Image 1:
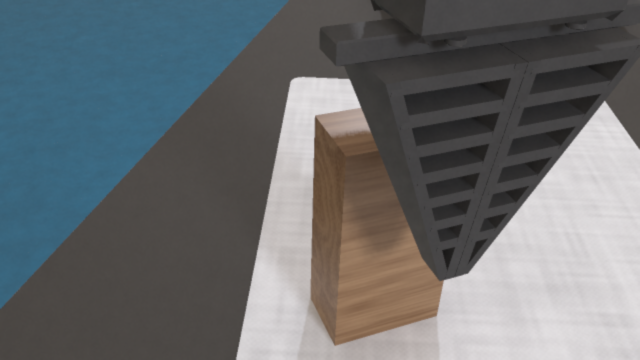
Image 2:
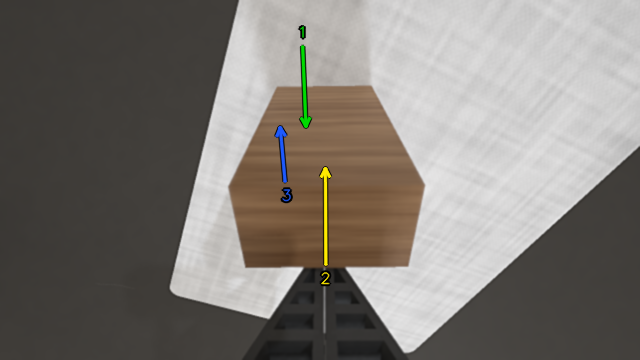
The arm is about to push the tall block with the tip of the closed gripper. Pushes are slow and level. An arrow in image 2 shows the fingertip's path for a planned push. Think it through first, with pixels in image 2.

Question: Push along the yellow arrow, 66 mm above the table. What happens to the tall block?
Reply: Center of mass: (325, 152)
Path: (325, 264) to (325, 168)
The push is 66 mm up, and the edge of the base is 14 mm past the center of mass.
Tipping takes table friction over about 0.2, and most tables have more.
Answer: It starts to tip over.
